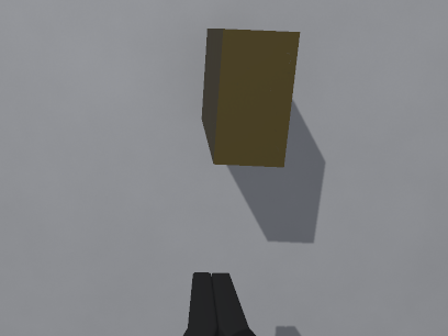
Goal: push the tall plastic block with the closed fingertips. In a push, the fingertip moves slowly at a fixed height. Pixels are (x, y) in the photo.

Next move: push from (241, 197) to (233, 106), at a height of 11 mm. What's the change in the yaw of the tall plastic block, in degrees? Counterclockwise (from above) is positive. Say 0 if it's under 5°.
0
